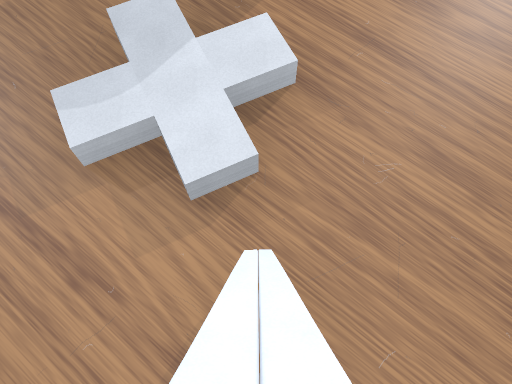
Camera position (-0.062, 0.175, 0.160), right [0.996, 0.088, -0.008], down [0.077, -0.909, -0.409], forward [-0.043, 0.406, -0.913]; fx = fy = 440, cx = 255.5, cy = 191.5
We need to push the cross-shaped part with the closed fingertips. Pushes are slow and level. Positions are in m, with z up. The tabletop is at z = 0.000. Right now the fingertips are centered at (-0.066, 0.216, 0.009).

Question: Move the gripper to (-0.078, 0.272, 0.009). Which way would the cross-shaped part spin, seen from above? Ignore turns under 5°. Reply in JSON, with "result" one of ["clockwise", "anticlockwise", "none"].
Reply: {"result": "anticlockwise"}
